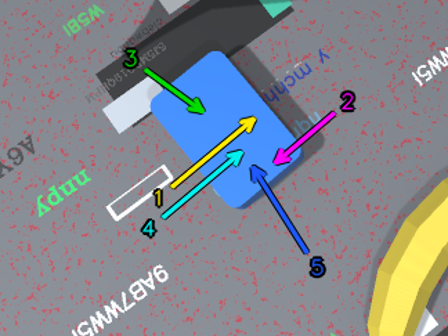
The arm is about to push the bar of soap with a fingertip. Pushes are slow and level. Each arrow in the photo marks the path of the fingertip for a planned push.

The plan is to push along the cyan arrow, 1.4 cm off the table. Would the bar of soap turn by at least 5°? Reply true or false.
true
